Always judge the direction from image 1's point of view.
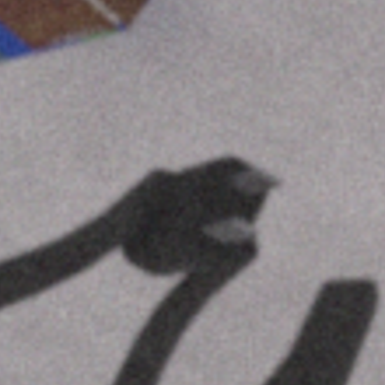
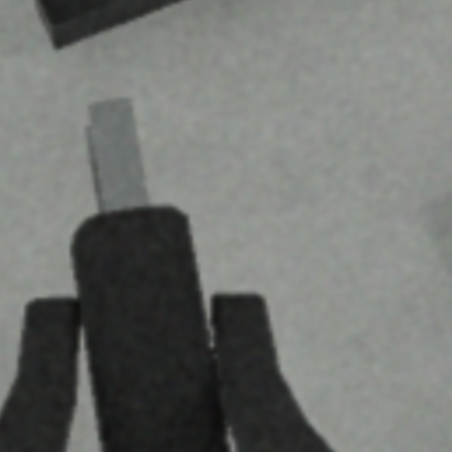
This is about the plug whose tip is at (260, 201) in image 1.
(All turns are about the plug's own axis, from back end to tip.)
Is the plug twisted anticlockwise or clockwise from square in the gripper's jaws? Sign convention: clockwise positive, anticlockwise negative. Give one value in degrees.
-5
